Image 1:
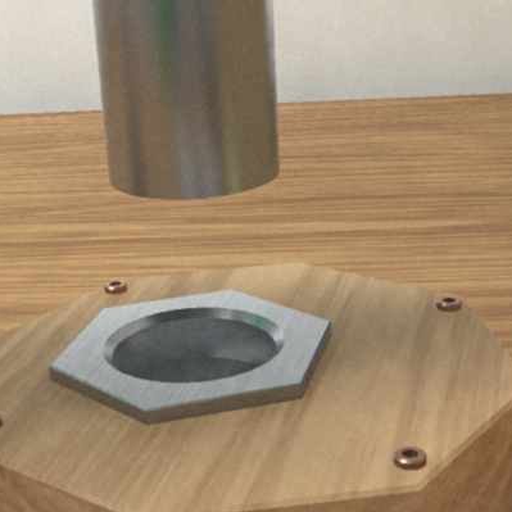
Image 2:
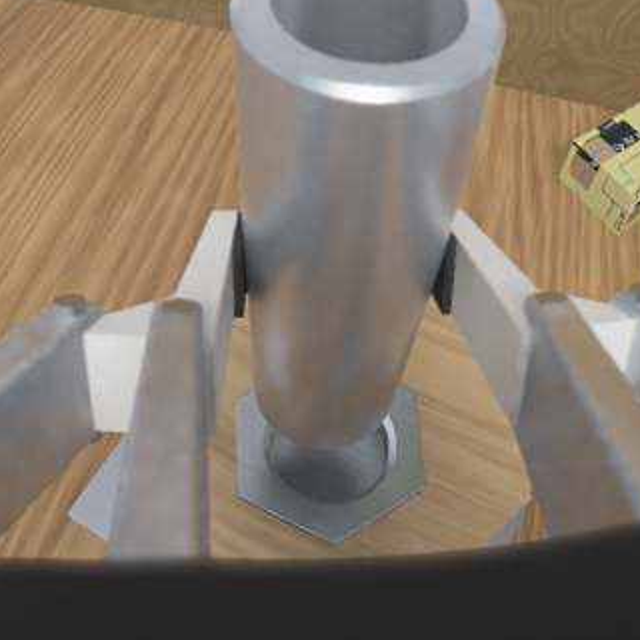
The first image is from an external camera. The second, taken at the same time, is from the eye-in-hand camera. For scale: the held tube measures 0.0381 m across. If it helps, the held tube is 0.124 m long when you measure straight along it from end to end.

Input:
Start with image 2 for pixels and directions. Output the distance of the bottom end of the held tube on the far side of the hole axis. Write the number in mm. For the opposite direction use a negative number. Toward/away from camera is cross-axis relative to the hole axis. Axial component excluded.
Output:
3

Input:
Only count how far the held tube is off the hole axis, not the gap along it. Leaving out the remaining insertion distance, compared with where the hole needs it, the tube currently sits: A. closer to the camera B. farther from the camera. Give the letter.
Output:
B

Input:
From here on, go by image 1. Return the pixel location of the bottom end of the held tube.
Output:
[194, 173]

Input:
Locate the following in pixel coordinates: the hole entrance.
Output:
[193, 342]

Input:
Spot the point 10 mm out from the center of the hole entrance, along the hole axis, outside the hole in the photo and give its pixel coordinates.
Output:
[190, 302]

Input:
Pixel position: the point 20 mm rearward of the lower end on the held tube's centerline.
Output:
[188, 84]

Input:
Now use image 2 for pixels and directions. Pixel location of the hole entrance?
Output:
[329, 442]

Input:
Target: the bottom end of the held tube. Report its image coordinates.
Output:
[324, 384]

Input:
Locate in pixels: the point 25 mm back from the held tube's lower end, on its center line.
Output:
[330, 343]

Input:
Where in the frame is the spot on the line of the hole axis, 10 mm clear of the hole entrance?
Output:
[331, 432]

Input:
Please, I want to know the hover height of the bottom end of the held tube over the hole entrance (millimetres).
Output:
39 mm

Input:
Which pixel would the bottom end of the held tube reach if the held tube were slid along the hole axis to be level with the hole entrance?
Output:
[317, 432]

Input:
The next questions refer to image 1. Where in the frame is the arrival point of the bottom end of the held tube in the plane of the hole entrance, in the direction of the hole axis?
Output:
[205, 334]

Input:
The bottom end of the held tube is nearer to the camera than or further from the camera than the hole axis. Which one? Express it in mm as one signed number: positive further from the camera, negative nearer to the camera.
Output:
4

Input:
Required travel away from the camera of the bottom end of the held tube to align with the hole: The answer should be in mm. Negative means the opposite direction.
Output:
-4
